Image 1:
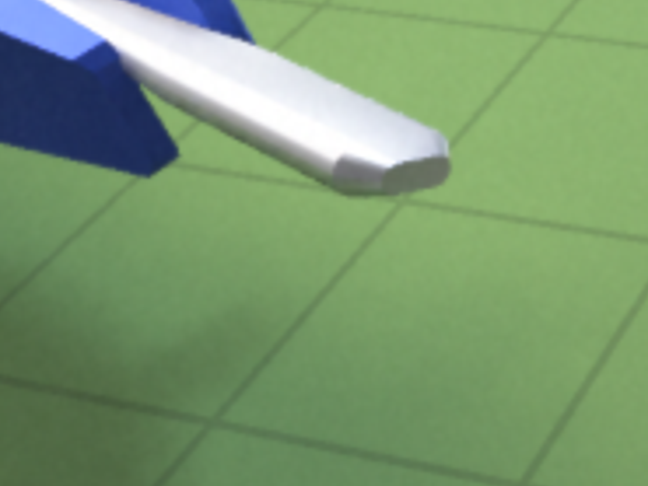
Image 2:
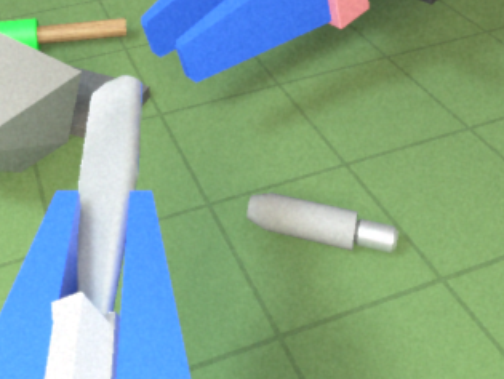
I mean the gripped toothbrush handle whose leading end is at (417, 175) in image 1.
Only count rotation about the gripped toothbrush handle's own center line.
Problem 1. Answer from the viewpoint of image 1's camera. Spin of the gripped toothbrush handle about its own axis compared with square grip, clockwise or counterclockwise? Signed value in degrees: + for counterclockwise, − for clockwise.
-28
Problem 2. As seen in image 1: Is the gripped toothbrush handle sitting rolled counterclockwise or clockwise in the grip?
Clockwise
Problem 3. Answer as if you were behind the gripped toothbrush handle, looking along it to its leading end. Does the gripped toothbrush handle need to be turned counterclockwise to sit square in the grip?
No
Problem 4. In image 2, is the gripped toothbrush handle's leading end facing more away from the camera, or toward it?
Away
